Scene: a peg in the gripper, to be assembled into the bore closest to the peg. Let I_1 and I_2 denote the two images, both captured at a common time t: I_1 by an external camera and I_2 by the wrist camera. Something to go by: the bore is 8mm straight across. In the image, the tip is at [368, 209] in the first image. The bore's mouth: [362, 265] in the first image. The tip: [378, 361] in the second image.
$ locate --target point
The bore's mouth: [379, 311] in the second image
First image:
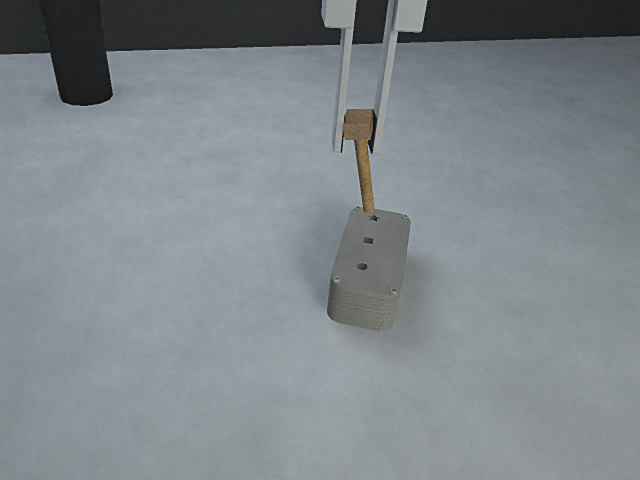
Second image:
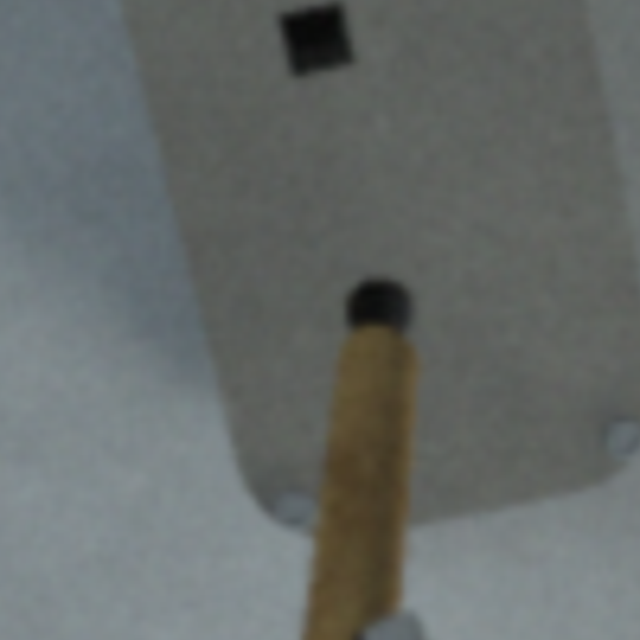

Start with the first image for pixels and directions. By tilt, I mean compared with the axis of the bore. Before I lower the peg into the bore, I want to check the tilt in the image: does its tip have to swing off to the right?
No
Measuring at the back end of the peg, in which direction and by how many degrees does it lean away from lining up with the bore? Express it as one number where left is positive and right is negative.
+10°
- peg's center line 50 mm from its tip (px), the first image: [362, 153]
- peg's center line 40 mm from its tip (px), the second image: [352, 617]
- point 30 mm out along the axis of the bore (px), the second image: [396, 373]
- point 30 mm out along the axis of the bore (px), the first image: [367, 232]
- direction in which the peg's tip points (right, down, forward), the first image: [0.15, 0.64, 0.75]
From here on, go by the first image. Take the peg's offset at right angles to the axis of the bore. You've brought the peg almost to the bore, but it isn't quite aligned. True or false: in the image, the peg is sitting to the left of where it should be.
True
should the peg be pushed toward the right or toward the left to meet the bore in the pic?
toward the right
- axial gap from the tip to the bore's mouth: 45.7 mm
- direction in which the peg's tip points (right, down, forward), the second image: [0.11, -0.67, 0.73]
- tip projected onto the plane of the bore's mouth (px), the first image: [361, 260]
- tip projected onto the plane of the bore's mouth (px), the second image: [355, 267]
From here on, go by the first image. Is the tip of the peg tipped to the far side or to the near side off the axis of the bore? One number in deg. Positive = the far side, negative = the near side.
15
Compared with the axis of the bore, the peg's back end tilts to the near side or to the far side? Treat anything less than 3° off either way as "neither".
near side
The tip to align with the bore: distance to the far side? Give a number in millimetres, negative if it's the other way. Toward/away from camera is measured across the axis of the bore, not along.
-5.7
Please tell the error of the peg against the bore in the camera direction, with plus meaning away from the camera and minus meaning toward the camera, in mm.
+5.7 mm
